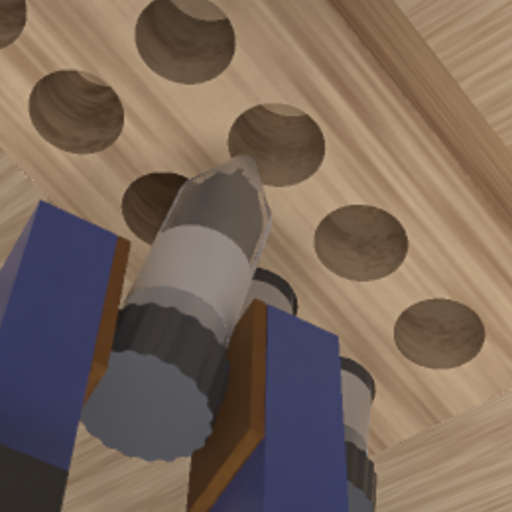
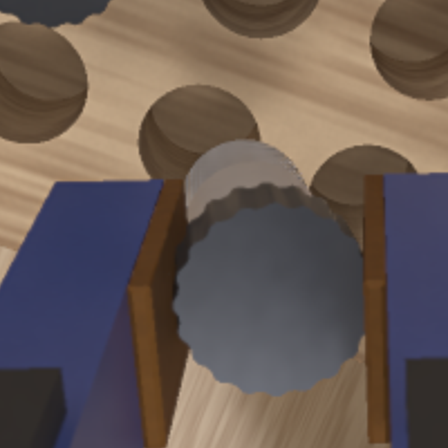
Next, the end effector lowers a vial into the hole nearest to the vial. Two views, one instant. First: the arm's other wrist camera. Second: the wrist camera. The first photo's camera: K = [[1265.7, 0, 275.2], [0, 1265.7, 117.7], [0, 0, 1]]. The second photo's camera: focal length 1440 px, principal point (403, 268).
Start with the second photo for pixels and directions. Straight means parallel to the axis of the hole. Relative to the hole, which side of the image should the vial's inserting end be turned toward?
Right
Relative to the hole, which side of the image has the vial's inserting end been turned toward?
Left
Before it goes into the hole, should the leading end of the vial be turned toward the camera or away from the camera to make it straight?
toward
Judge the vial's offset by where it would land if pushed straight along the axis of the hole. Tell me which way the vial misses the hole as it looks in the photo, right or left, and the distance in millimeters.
Right, 5 millimeters
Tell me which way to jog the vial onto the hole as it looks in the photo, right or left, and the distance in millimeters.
Left, 5 millimeters
